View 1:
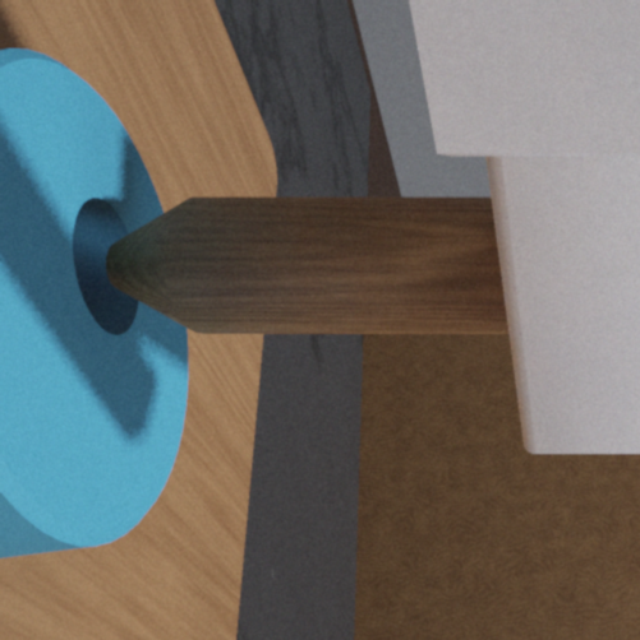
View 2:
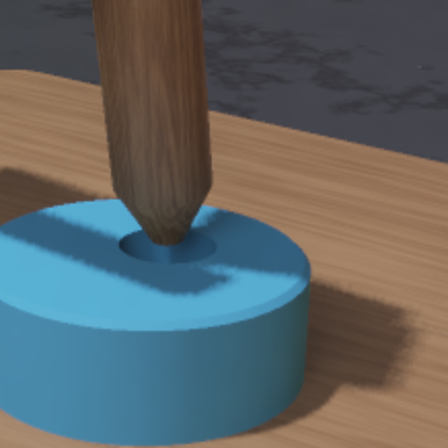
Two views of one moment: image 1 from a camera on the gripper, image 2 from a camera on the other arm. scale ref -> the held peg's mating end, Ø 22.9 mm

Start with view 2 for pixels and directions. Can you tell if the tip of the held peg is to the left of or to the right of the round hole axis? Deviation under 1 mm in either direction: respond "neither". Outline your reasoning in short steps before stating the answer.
Tip at (167, 238), round hole at (167, 245)
Gap along the axis ≈ 1.7 mm
Pushed straight in, it lands at (167, 245)
Its miss has a component of 0.2 px left
Scale that way ≈ 4.27 px/mm
Offset = 0.2 / 4.27 = 0.0 mm
So: neither

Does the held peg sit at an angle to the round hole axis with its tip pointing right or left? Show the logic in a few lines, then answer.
Tip at (167, 238)
50 mm back along its center line: (148, 25)
If it were straight, that would be at (169, 17)
The difference has a component of 20.6 px left
At about 4.71 px/mm, that's 20.6 / 4.71 = 4.4 mm
Its tail end leans asin(4.4 / 50) = 5° that way, so its tip points right
So: Right

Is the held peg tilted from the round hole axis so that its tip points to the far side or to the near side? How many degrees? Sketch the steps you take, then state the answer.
If it were straight, the held peg would be seen about 69° from end-on
It's seen about 63° from end-on
Its tail end leans 69 - 63 = 6° to the near side, so its tip points to the far side
So: Far side, 6 degrees
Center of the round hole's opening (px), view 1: (108, 266)
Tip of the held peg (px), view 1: (118, 265)
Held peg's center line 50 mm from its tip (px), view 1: (417, 265)
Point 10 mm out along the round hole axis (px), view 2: (168, 204)
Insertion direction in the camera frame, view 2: [-0.07, 0.85, 0.52]
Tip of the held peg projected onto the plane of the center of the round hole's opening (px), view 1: (108, 266)

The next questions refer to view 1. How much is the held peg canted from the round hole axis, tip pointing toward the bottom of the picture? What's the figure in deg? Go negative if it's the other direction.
-6

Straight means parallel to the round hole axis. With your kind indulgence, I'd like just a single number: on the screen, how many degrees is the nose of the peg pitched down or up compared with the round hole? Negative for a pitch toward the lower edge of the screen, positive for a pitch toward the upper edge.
+6°
